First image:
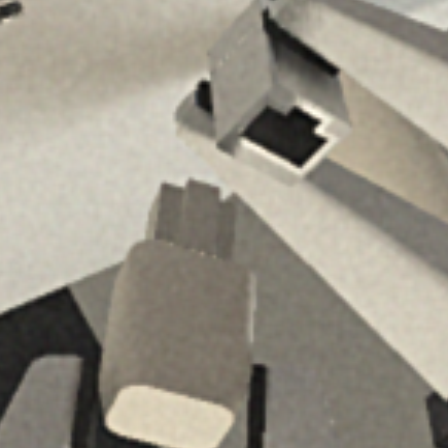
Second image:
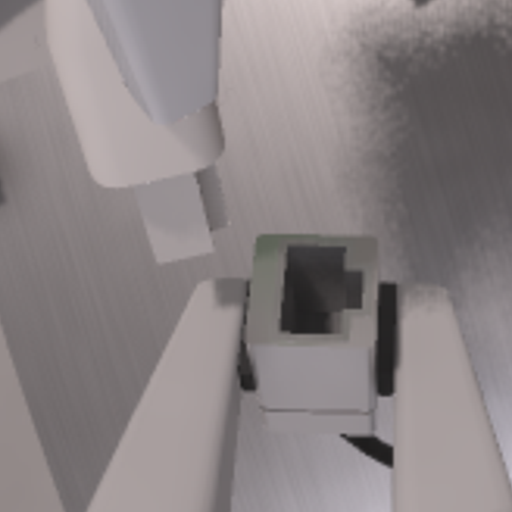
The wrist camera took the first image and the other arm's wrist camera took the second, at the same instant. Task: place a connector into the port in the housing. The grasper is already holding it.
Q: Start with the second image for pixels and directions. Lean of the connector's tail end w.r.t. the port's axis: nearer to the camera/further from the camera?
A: further
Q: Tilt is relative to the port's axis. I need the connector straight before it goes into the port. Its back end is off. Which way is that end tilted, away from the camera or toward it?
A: Away from the camera.
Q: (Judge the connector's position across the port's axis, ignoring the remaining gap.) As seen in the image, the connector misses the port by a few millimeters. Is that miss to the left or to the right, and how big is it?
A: To the left, 13.7 mm
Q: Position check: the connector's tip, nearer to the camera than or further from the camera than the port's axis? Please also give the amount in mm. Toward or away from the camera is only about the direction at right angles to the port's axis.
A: further, 9.4 mm
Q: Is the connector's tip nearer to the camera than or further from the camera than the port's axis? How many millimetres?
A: further, 9.4 mm
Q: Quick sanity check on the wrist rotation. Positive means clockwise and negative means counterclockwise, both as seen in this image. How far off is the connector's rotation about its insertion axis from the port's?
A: -16°
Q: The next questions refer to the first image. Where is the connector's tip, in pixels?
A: [192, 206]
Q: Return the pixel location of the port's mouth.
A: [284, 137]
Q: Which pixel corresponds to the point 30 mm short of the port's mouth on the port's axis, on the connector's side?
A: [310, 294]
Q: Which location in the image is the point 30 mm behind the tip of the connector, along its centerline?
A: [174, 368]
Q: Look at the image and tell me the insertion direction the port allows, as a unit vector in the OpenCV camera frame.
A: [-0.09, -0.76, 0.65]
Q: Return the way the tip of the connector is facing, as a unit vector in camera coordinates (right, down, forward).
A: [0.04, -0.74, 0.67]
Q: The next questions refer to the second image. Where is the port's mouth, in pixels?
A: [313, 288]
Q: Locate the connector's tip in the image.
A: [180, 223]
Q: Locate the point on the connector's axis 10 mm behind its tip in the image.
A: [162, 160]
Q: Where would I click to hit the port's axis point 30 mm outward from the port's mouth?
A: [296, 109]
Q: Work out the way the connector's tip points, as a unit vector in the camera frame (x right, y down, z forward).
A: [0.05, 0.70, 0.71]
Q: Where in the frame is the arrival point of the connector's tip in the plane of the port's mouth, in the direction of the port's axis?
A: [186, 244]
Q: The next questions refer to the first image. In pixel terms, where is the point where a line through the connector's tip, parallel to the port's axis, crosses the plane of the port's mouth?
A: [191, 186]
